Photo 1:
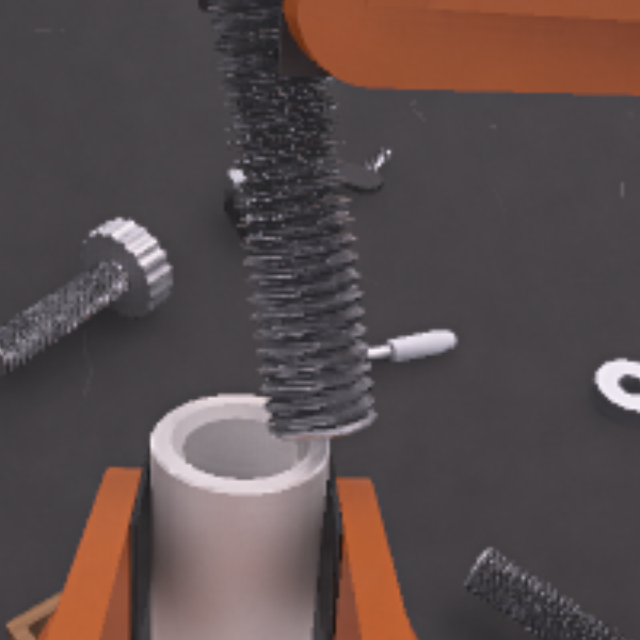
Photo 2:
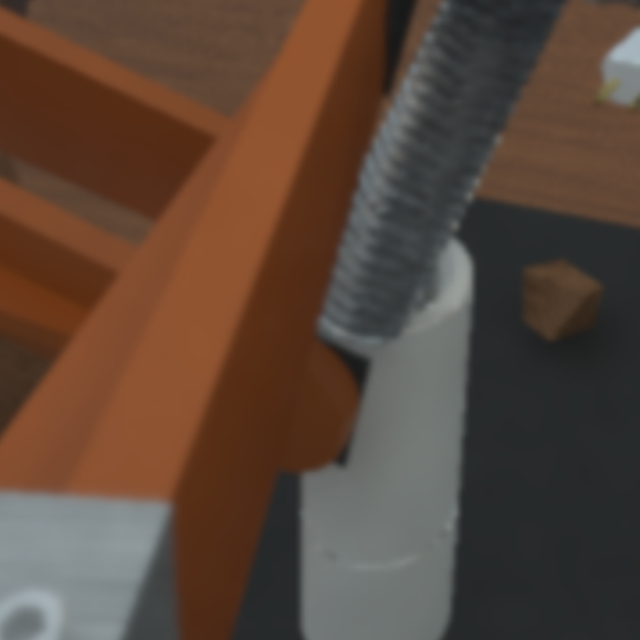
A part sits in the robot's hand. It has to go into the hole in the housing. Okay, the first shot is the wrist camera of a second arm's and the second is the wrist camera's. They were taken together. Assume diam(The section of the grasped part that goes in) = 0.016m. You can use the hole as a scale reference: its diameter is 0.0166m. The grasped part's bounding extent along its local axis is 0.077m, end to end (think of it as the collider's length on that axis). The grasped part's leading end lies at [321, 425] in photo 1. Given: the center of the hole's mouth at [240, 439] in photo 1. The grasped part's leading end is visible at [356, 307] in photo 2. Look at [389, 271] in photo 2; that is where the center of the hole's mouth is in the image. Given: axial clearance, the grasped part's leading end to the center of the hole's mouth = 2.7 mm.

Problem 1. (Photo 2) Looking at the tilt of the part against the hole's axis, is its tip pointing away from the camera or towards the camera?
Towards

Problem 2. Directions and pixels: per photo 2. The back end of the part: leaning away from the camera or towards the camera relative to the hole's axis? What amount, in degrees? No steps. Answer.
Away, 2 deg

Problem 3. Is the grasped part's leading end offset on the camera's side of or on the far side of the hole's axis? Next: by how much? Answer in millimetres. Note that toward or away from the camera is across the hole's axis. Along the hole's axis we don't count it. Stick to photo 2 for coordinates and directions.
Camera's side, 10.3 mm

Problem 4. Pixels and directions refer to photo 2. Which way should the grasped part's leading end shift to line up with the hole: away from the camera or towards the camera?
Away
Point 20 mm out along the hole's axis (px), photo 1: [246, 313]
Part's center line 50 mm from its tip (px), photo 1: [274, 58]
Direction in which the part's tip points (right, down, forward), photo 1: [0.14, 0.96, 0.24]
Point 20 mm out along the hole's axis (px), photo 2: [394, 163]
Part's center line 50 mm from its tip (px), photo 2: [495, 18]
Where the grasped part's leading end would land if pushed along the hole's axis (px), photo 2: [356, 322]
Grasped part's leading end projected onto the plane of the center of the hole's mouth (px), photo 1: [320, 441]
